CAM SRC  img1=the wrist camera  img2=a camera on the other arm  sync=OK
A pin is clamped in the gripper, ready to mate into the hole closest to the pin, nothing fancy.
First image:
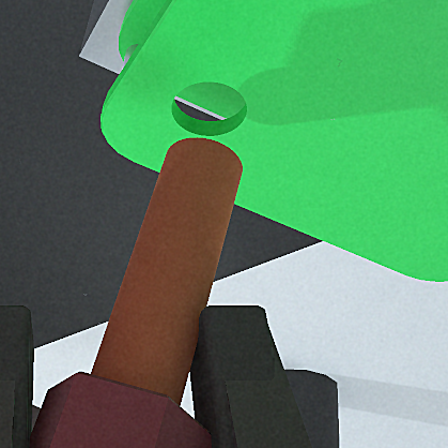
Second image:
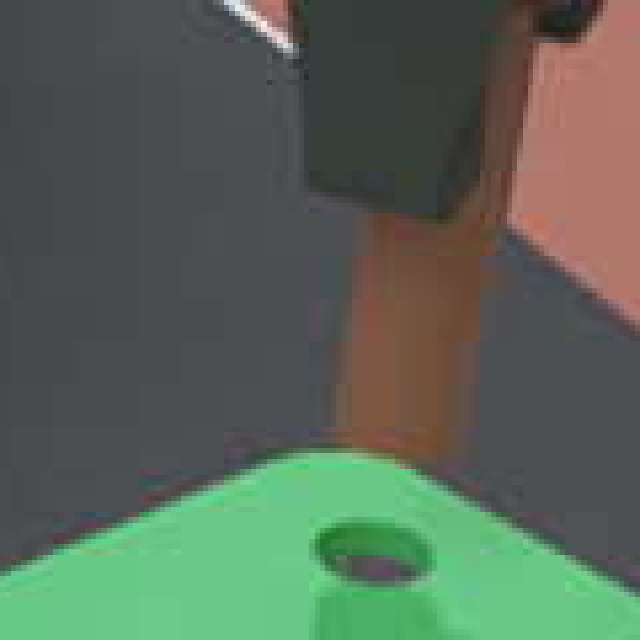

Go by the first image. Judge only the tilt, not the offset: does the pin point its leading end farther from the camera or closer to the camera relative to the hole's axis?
Closer

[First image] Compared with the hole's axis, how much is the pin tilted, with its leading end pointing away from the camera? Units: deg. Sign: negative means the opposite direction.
-2

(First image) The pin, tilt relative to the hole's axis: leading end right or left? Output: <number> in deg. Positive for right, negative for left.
8

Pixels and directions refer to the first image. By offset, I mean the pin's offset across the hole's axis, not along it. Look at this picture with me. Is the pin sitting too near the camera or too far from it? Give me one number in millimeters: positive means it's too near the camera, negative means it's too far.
+0.7 mm

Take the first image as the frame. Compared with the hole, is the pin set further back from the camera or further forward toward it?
Further forward
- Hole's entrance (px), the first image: (208, 110)
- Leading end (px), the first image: (203, 164)
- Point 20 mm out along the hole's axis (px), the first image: (198, 209)
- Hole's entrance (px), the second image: (373, 552)
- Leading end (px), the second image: (396, 440)
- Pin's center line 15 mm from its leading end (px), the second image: (422, 276)
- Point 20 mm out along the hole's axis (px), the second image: (402, 358)
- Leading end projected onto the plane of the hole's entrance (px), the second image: (379, 554)
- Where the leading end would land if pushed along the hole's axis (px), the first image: (209, 107)
